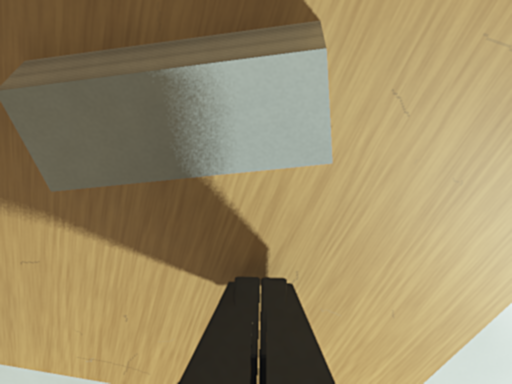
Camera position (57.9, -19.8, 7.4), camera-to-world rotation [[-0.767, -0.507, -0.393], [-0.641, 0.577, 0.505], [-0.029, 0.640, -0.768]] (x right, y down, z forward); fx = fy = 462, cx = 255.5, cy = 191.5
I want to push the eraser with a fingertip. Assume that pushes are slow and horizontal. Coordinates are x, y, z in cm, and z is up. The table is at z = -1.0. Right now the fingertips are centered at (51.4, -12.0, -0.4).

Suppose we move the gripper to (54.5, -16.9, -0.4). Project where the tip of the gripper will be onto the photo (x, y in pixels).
(305, 106)

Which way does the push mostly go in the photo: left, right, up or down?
up

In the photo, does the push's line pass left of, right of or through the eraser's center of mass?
Right of it

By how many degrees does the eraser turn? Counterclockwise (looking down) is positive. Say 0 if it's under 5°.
31

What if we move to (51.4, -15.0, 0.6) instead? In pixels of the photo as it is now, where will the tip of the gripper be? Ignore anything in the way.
(347, 269)

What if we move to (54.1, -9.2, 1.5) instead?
(103, 366)

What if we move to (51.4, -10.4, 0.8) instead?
(222, 358)

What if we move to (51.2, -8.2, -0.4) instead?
(188, 356)
